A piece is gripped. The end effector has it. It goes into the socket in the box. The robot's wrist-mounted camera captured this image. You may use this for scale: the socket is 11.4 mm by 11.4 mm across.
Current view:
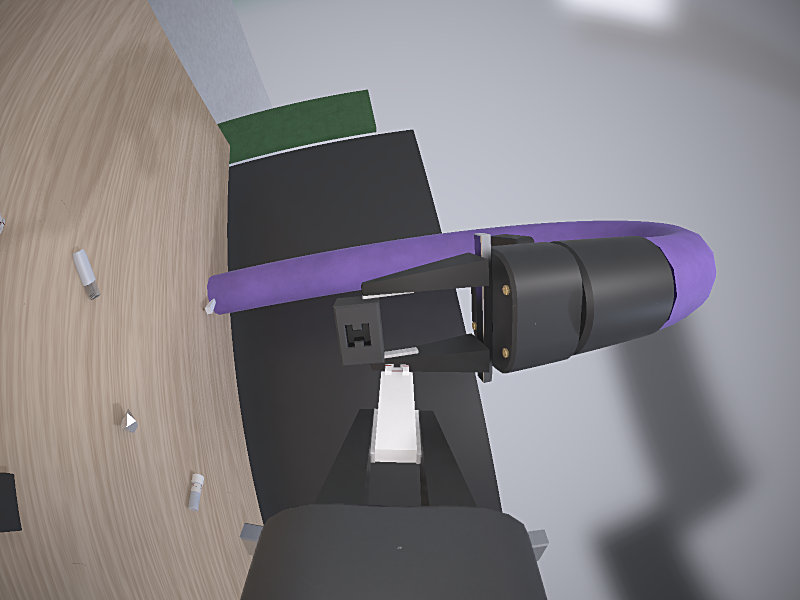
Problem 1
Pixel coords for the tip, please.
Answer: (396, 370)
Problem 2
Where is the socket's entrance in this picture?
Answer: (357, 336)
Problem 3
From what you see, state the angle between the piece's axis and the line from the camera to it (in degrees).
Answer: 32°
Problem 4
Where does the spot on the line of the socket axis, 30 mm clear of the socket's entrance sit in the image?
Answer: (352, 361)
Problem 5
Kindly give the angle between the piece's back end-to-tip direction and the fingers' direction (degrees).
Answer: 0°
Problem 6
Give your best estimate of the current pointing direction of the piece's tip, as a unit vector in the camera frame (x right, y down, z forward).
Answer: [0.00, -0.35, 0.94]
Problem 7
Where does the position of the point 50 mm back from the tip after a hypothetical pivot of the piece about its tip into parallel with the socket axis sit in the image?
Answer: (401, 430)
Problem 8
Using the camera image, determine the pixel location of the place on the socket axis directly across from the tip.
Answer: (356, 341)
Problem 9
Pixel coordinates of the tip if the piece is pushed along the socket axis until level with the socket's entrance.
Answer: (396, 364)
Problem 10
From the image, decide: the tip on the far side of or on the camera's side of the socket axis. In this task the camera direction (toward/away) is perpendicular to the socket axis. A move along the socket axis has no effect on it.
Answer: Far side
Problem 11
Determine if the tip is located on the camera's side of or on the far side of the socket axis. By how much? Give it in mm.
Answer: Far side, 14.5 mm
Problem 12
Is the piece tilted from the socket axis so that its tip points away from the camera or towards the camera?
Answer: Towards
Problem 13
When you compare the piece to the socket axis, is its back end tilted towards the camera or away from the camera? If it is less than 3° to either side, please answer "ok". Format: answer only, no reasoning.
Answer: Away
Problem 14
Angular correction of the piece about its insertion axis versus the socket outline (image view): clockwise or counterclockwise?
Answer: counterclockwise
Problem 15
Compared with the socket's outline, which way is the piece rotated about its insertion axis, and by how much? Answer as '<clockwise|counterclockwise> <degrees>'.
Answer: clockwise 6
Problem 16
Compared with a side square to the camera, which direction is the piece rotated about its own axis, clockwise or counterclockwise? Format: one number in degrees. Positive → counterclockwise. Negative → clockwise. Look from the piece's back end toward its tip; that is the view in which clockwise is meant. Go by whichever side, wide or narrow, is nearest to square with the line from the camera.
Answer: -1
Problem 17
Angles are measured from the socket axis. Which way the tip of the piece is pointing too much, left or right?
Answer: It points too much to the right.
